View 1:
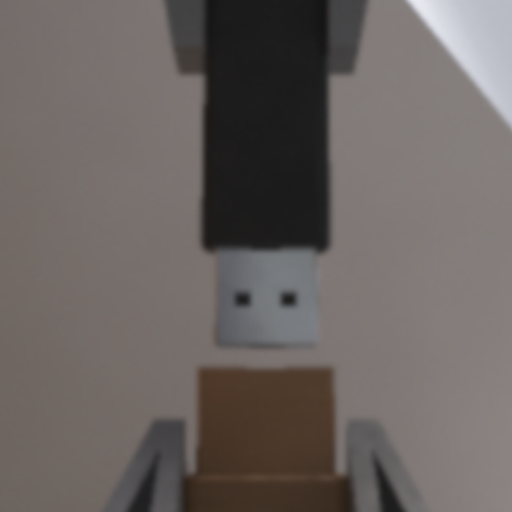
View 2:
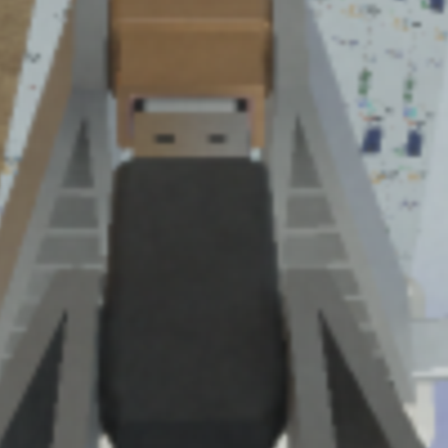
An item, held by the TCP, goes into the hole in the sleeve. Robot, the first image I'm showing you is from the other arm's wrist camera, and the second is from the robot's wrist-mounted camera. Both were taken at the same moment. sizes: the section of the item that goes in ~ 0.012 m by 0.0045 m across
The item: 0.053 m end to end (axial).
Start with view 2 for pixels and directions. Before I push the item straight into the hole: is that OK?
Yes. It's lined up and straight, so slide it straight in.
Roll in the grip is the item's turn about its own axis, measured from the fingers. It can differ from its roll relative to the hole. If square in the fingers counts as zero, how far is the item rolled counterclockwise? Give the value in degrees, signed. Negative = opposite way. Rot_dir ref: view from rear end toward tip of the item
0.0
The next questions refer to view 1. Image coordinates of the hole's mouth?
[266, 369]
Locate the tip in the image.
[266, 347]
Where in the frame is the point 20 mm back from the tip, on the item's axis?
[266, 187]
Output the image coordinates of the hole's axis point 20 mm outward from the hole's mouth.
[266, 208]
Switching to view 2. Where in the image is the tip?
[191, 129]
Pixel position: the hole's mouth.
[191, 117]
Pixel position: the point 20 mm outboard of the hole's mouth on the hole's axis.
[191, 216]
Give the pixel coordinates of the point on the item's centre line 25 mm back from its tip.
[192, 259]
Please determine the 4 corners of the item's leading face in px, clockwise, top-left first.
[133, 111], [248, 111], [248, 147], [133, 147]
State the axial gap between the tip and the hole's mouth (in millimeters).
3
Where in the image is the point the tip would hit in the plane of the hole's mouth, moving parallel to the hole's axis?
[191, 117]
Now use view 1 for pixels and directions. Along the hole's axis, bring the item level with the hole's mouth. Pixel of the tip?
[266, 369]
